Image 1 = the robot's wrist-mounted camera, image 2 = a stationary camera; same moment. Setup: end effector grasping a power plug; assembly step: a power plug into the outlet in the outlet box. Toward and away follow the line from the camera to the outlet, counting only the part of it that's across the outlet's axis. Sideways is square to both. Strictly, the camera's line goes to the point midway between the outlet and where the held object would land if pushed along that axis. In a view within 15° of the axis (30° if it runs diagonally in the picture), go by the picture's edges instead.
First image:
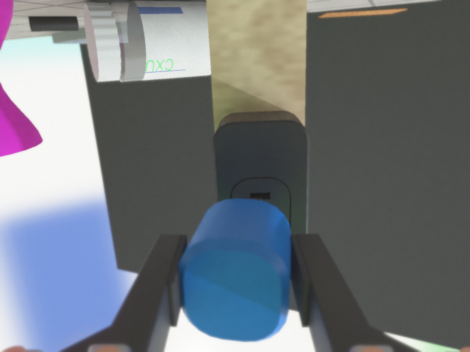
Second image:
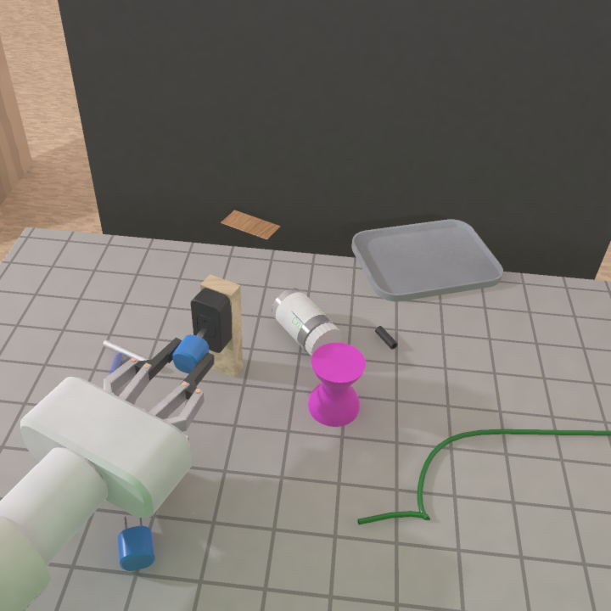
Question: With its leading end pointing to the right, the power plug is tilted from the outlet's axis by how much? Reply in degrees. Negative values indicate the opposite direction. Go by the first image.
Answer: 6
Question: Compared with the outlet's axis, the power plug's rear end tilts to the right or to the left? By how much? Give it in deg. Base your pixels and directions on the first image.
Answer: left, 6 degrees
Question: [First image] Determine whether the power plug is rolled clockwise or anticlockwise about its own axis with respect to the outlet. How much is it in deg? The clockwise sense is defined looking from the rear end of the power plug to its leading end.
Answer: clockwise, 2 degrees
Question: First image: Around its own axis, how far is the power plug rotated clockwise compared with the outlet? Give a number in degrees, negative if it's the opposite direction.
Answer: 2
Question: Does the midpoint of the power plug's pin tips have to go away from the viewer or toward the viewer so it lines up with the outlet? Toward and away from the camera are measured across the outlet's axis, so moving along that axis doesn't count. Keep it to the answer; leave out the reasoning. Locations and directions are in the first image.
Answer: away
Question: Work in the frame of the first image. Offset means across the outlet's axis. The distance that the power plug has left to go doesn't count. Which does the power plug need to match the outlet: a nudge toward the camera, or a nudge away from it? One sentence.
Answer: It needs a nudge away from the camera.
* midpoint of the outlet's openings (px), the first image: (260, 212)
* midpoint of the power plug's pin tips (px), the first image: (251, 216)
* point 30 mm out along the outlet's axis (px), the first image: (263, 256)
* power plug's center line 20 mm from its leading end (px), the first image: (244, 245)
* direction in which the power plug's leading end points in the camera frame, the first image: [0.17, -0.31, 0.94]
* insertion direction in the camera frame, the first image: [0.06, -0.31, 0.95]
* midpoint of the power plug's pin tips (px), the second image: (205, 333)
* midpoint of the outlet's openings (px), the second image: (206, 326)
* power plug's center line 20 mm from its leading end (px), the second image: (196, 346)
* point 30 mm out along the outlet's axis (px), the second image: (189, 345)
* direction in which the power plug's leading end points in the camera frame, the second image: [0.34, -0.62, 0.71]
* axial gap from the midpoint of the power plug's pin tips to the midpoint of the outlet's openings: 7 mm
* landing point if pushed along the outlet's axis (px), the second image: (209, 328)
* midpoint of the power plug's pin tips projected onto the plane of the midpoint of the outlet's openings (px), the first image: (251, 208)
